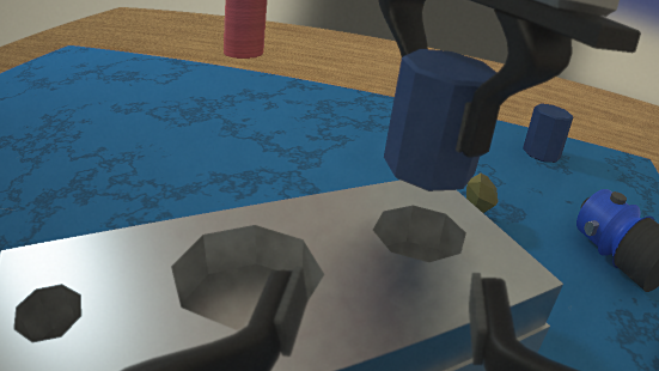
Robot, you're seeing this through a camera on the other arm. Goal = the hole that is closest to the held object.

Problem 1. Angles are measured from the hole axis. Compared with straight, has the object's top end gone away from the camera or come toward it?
Toward
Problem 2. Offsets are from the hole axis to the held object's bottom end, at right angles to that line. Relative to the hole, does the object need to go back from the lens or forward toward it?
Forward toward the lens, 14.2 mm.
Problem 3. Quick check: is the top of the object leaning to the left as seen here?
No.
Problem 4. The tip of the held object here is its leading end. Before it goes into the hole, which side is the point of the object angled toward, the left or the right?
It's angled toward the left.
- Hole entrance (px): (420, 231)
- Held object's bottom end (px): (429, 168)
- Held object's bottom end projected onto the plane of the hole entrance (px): (420, 210)
